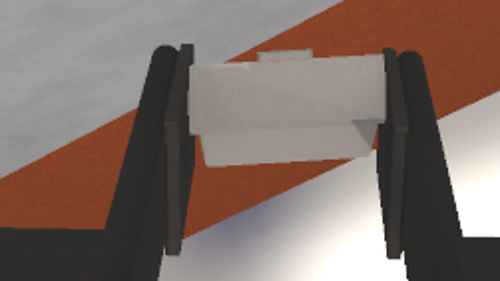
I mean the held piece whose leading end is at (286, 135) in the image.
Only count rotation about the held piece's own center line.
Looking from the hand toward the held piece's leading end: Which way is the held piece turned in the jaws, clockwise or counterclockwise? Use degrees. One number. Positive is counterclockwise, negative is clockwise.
5
